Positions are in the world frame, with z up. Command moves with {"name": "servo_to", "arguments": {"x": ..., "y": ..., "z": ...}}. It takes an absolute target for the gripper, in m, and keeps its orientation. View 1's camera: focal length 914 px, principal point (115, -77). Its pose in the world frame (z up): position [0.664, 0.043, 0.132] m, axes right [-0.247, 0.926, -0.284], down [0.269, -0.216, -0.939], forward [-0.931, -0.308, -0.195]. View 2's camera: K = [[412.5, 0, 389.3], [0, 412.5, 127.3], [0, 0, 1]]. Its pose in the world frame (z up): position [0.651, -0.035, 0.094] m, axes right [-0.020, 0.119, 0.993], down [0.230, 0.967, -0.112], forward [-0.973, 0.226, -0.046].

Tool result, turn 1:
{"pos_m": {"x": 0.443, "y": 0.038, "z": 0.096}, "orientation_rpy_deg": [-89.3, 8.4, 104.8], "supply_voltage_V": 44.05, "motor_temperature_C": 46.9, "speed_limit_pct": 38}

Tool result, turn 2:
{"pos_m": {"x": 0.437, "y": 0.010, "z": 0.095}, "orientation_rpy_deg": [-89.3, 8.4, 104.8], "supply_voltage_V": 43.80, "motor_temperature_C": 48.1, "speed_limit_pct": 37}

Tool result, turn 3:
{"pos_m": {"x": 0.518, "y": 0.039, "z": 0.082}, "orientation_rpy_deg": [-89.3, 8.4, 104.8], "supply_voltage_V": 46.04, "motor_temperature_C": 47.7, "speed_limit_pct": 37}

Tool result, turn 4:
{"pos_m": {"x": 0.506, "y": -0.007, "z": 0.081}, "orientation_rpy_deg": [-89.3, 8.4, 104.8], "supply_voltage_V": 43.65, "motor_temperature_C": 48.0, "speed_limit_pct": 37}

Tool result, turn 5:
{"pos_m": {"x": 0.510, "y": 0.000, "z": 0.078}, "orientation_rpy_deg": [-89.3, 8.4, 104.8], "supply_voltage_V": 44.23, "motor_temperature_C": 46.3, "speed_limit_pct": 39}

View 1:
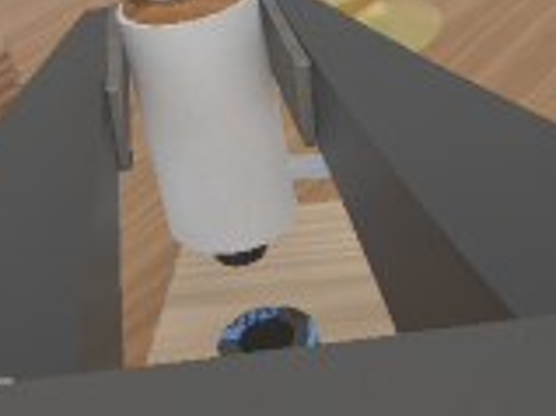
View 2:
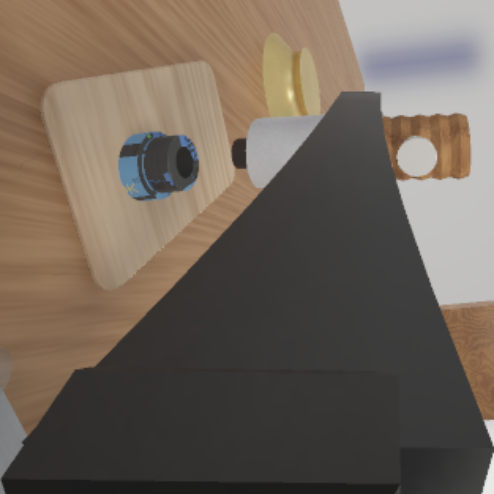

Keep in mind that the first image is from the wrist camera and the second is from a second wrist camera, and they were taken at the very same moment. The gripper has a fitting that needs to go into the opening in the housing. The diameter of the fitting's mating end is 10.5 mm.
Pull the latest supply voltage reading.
44.23 V
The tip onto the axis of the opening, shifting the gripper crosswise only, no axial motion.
{"name": "servo_to", "arguments": {"x": 0.512, "y": 0.000, "z": 0.078}}
